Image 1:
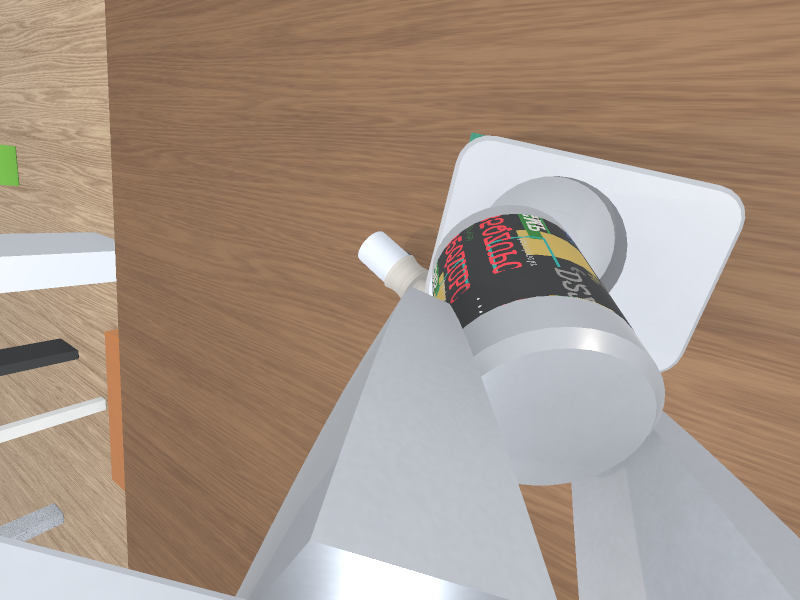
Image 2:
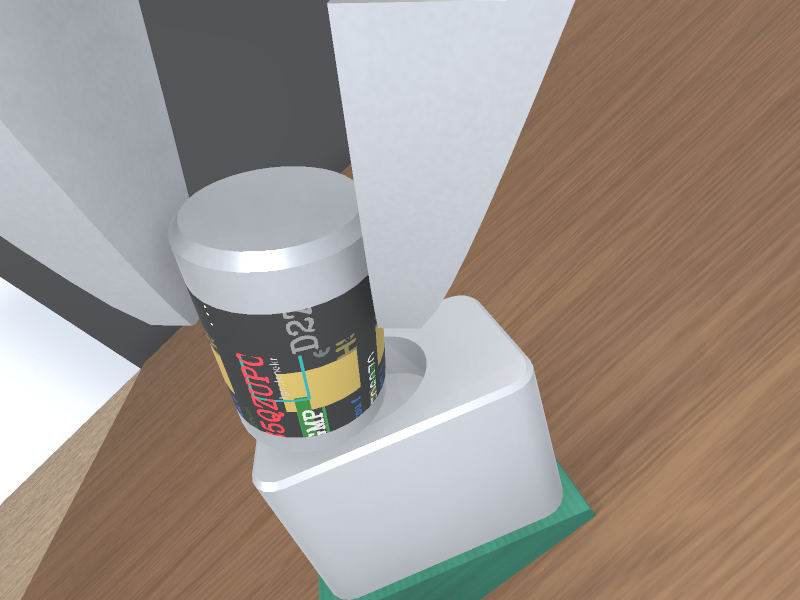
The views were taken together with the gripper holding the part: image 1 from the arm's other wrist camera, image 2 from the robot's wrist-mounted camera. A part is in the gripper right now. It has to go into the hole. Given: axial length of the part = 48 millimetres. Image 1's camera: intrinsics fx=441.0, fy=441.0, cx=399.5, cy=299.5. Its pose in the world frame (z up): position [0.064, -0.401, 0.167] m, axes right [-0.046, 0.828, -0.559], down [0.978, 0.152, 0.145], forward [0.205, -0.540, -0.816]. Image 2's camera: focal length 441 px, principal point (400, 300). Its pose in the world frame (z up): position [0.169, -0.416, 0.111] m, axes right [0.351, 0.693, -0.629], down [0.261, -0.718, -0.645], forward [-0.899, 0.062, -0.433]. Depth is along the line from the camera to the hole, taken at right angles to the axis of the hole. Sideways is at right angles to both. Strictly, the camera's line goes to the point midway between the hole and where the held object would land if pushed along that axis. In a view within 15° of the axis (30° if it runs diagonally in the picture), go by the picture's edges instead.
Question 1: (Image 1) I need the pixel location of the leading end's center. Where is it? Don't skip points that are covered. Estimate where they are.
(501, 268)

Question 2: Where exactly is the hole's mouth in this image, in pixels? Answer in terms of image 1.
(547, 251)

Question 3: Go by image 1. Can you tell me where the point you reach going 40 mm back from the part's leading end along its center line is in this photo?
(539, 386)

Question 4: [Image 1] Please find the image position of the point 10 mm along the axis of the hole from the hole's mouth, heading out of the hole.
(551, 258)

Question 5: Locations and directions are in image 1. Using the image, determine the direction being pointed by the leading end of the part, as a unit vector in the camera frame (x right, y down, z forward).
[0.04, -0.54, 0.84]

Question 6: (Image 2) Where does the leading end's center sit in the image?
(314, 392)

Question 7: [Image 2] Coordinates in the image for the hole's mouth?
(358, 379)

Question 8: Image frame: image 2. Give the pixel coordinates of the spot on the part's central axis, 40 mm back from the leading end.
(282, 244)

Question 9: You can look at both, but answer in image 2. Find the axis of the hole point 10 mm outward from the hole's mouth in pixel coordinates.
(343, 347)

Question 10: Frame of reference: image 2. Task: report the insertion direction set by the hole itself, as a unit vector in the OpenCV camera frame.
[0.32, 0.83, 0.45]

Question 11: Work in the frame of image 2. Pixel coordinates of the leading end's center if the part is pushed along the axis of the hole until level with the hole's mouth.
(323, 409)

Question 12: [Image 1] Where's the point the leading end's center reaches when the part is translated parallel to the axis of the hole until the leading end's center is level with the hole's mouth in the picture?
(501, 264)

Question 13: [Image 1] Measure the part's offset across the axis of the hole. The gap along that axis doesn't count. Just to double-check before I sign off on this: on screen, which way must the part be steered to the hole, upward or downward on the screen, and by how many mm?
Upward, 3.6 mm

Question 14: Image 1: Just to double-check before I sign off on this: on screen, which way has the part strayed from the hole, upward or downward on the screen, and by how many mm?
Downward, 3.6 mm

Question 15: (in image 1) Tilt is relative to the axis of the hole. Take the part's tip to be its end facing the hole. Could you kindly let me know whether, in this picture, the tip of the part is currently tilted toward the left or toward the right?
The tip is tilted toward the left.

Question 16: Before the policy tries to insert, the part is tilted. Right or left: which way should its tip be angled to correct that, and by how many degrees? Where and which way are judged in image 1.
Right, 11 degrees

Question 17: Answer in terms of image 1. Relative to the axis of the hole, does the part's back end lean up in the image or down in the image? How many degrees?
Down, 17 degrees
